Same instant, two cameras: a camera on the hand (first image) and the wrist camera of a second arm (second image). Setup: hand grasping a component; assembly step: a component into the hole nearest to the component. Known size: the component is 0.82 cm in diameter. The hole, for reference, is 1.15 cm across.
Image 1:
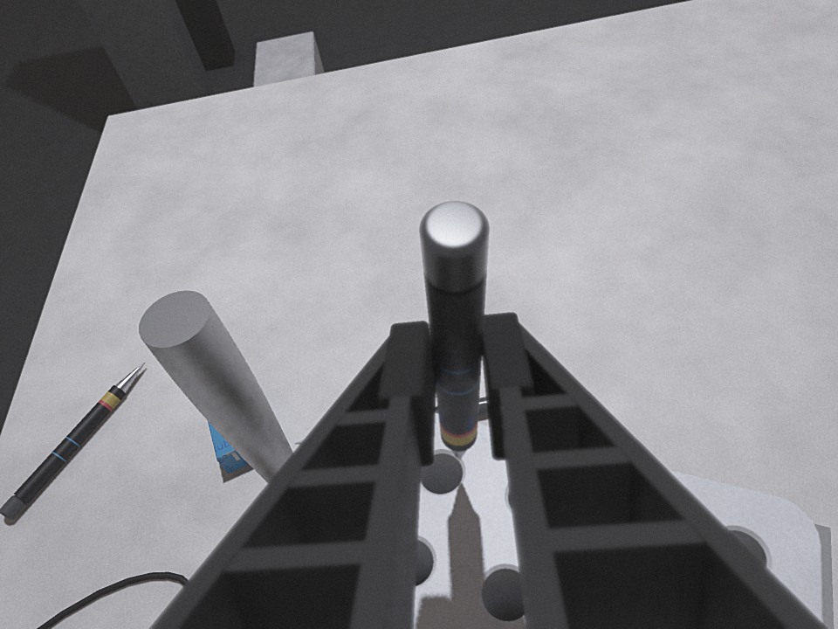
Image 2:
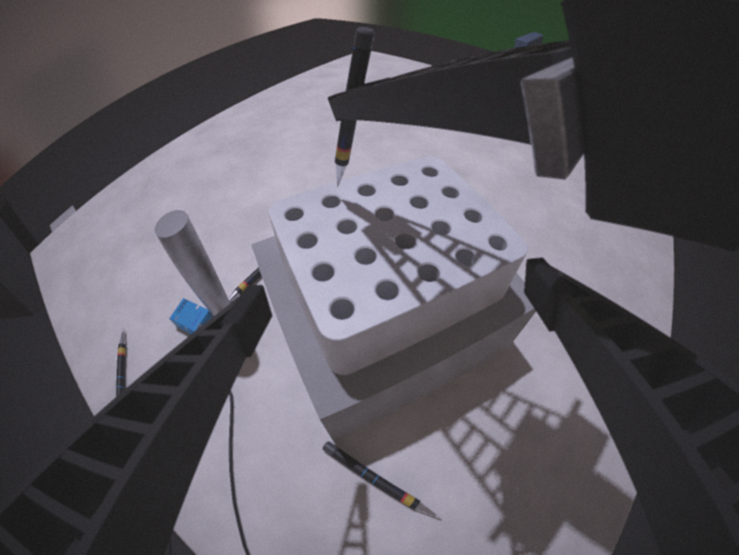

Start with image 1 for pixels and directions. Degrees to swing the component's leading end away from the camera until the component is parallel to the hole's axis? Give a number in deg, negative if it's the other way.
-11

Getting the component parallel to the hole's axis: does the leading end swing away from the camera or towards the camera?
towards

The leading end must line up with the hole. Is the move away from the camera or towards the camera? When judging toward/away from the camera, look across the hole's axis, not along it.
away

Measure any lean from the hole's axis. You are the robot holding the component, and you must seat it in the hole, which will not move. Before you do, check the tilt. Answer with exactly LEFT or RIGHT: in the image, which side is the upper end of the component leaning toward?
RIGHT

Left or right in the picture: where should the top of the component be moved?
Left
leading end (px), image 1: [459, 458]
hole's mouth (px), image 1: [440, 472]
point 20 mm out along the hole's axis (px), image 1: [431, 435]
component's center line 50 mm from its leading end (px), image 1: [457, 380]
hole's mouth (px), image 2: [331, 200]
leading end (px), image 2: [337, 186]
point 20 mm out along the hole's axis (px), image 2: [328, 174]
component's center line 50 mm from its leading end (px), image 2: [349, 115]
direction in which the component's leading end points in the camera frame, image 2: [-0.19, 0.54, 0.82]
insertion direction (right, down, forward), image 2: [-0.01, 0.61, 0.79]
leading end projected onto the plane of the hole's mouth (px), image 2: [338, 196]
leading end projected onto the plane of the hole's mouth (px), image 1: [462, 472]

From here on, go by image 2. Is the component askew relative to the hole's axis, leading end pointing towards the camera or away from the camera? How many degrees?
away, 5 degrees

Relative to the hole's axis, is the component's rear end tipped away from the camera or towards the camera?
towards
